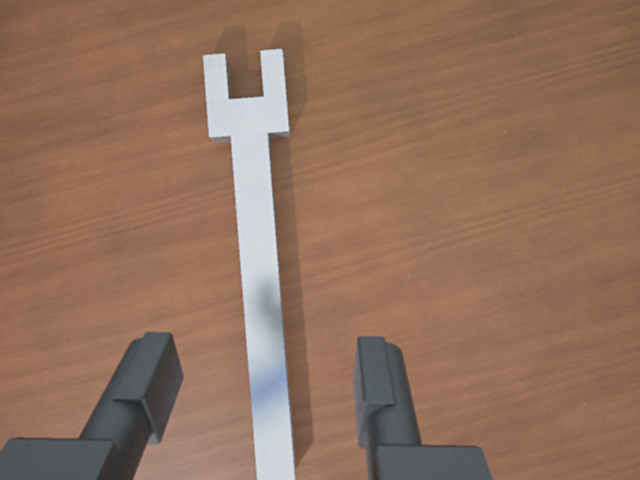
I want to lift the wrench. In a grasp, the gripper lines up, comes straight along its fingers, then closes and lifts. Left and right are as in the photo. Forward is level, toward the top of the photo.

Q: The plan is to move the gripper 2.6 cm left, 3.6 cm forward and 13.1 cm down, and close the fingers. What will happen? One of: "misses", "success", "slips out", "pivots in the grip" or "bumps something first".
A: success

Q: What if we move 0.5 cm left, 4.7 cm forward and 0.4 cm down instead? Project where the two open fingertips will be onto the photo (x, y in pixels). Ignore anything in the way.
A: [169, 205] and [337, 209]

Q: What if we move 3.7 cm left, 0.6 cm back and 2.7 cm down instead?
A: [106, 352] and [249, 355]

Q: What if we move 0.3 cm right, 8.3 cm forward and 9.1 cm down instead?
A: [247, 159] and [345, 161]
